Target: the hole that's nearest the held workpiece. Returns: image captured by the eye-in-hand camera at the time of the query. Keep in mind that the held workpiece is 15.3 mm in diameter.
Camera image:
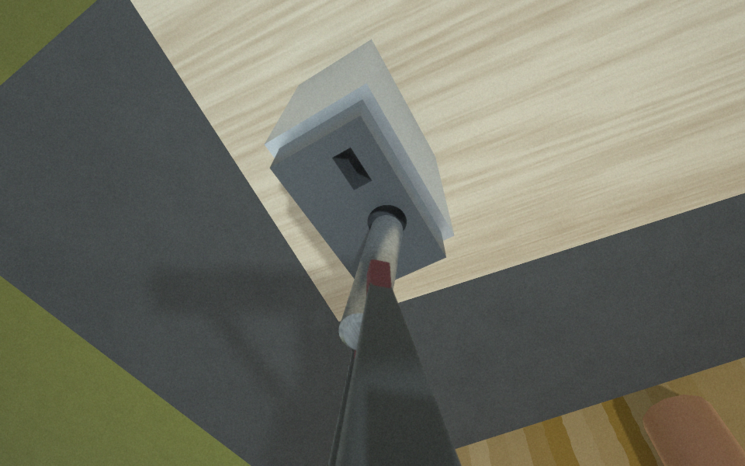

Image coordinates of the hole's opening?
x=387, y=222

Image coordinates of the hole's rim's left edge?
x=367, y=222

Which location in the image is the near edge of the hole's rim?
x=386, y=204

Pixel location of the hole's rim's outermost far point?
x=387, y=238

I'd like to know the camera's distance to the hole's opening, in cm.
22.3 cm

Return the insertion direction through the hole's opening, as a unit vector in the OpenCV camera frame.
[0.02, -0.55, 0.83]

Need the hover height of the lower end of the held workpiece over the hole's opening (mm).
6 mm

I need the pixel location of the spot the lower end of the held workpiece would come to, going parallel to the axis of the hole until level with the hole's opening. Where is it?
x=387, y=222

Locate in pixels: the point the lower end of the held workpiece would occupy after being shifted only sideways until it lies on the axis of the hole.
x=387, y=228

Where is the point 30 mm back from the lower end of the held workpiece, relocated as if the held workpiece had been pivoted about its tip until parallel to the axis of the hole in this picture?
x=387, y=265

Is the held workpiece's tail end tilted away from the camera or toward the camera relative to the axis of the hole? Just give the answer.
toward

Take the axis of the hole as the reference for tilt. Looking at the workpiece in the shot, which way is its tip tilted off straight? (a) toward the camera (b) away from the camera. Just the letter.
b

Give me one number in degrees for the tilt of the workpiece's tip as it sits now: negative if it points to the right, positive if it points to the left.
-6°
